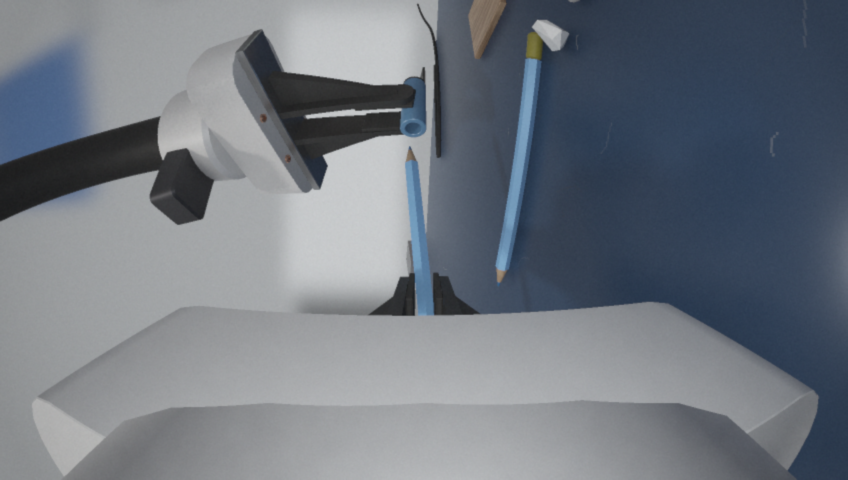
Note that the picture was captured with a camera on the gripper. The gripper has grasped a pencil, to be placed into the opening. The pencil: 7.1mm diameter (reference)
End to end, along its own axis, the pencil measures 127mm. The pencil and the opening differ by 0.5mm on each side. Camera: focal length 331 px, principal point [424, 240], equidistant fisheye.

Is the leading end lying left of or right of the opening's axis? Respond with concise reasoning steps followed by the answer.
Leading end at [409, 146], opening at [413, 128]
Gap along the axis ≈ 8.8 mm
Pushed straight in, it lands at [410, 133]
Its miss has a component of 3.2 px left
Scale that way ≈ 1.99 px/mm
Offset = 3.2 / 1.99 = 1.6 mm
=> Left
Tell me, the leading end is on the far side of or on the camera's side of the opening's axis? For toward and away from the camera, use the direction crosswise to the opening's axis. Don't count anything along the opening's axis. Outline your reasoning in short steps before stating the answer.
Leading end at [409, 146], opening at [413, 128]
Gap along the axis ≈ 8.8 mm
Pushed straight in, it lands at [410, 133]
Its miss has a component of 5.2 px away from the camera
Scale that way ≈ 1.41 px/mm
Offset = 5.2 / 1.41 = 3.7 mm
=> Far side
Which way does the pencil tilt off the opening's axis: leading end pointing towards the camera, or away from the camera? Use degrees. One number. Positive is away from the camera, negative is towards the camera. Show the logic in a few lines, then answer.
If it were straight, the pencil would be seen about 46° from end-on
It's seen about 50° from end-on
Its tail end leans 50 - 46 = 4° away from the camera, so its leading end points towards the camera
=> -4
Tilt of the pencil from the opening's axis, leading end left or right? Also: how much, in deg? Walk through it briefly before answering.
Leading end at [409, 146]
50 mm back along its center line: [418, 239]
If it were straight, that would be at [407, 236]
The difference has a component of 11.1 px right
At about 2.43 px/mm, that's 11.1 / 2.43 = 4.6 mm
Its tail end leans asin(4.6 / 50) = 5° that way, so its leading end points left
=> Left, 5°
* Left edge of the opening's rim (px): [405, 128]
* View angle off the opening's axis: 43°
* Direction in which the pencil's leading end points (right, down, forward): [-0.10, -0.91, 0.40]
